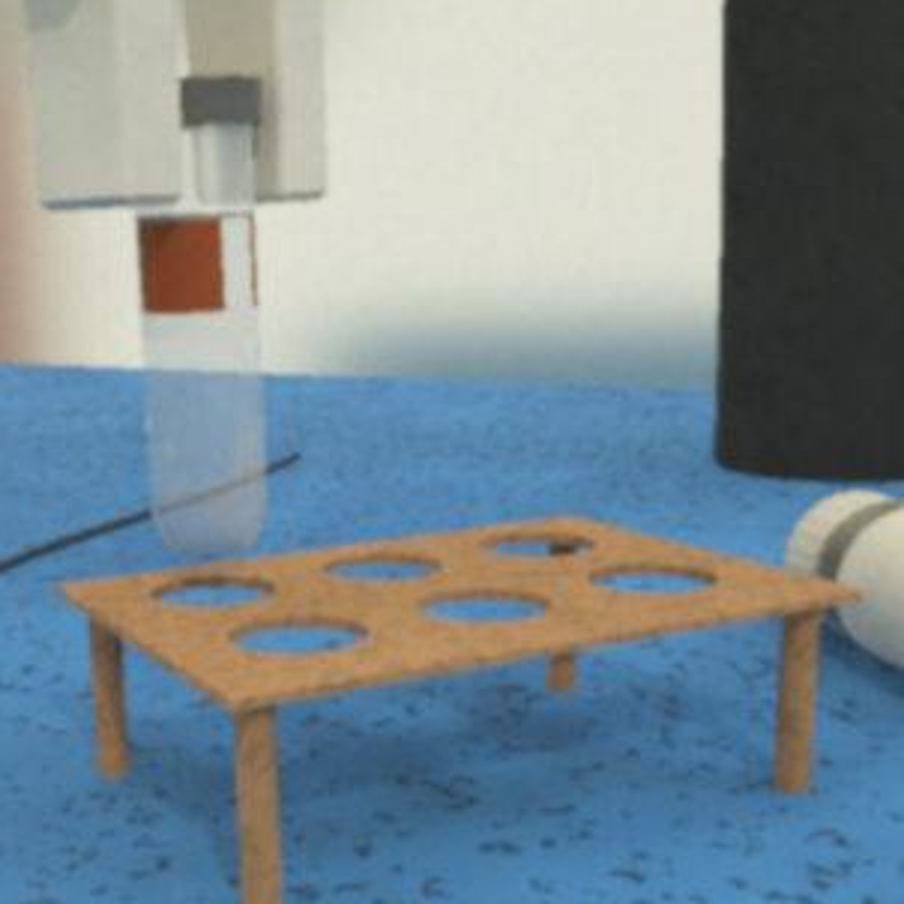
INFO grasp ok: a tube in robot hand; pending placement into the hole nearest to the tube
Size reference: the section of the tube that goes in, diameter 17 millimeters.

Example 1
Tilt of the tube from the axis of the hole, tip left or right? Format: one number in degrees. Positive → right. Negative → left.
0
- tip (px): [211, 557]
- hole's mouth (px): [213, 590]
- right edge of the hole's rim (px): [275, 587]
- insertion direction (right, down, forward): [0.05, 0.97, 0.24]
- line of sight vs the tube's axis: 76°
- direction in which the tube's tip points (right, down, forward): [0.05, 0.96, 0.27]
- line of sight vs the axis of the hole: 76°

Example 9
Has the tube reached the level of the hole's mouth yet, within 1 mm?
no
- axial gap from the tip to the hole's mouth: 4.3 mm
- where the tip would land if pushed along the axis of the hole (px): [213, 585]
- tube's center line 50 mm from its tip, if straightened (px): [196, 214]
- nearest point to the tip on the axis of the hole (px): [212, 562]
